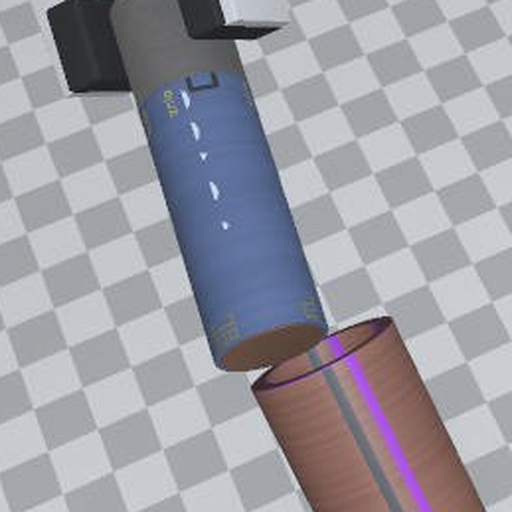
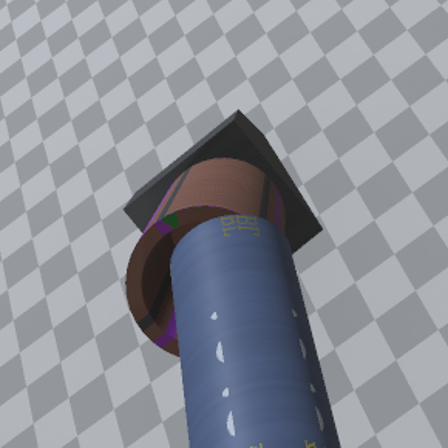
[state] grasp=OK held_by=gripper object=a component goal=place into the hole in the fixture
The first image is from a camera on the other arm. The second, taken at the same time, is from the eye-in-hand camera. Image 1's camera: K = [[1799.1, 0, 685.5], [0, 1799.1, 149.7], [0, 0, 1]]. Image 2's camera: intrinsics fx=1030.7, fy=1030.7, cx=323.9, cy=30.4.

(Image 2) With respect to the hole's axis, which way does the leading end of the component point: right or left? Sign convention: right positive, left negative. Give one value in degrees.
-17
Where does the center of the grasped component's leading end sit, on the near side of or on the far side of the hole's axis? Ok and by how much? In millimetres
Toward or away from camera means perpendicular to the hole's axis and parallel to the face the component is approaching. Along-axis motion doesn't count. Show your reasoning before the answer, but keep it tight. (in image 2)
Image 2: leading end at (230, 259), hole at (204, 283)
Image 1: leading end at (272, 348), hole at (322, 352)
Let g be the gap along the axis, d the offset away from image 2's camera, and s the offset to the right in image 2
s ≈ 3.0 mm
In image 2 it looks -4.4 mm out along the axis: 0.29 g + 0.96 d - 0.03 s = -4.4
In image 1 it looks 4.1 mm out along the axis: 0.98 g + 0.11 d + 0.14 s = 4.1
Solving: g = 4.4 mm, d = -5.8 mm
Answer: 5.8 mm to the near side
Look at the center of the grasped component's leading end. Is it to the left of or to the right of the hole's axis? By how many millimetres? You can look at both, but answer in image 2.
3.0 mm right
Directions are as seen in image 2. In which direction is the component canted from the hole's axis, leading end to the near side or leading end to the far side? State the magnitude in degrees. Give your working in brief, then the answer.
Leading end at (230, 259)
30 mm back along its center line: (260, 423)
If it were straight, that would be at (216, 325)
The difference has a component of 96.8 px to the far side
At about 7.93 px/mm, that's 96.8 / 7.93 = 12.2 mm
Its rear end leans asin(12.2 / 30) = 24° that way, so its leading end points to the near side
Answer: 24° to the near side
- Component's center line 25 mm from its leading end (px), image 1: (229, 208)
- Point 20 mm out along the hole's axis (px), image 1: (266, 240)
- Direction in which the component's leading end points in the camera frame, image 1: [0.36, 0.86, -0.35]
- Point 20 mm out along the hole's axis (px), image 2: (192, 326)
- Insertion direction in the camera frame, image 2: [-0.03, -0.05, 1.00]
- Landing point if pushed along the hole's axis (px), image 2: (232, 251)
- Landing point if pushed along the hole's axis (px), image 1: (285, 373)
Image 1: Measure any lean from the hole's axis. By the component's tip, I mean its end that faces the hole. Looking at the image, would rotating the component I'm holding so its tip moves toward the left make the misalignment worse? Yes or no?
Yes
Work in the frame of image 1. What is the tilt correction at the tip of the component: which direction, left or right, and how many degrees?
Right, 8°
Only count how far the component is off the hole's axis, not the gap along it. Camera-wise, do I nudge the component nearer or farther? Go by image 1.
farther
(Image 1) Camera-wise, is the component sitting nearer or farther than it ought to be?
nearer
